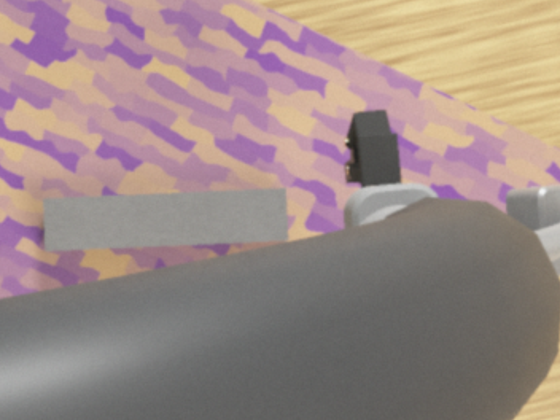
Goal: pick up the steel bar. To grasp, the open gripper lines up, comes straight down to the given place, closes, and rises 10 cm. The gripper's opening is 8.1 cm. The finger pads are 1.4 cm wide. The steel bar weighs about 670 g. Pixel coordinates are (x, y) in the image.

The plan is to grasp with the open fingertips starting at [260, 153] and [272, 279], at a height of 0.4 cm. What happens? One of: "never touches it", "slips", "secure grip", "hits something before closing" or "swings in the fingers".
swings in the fingers
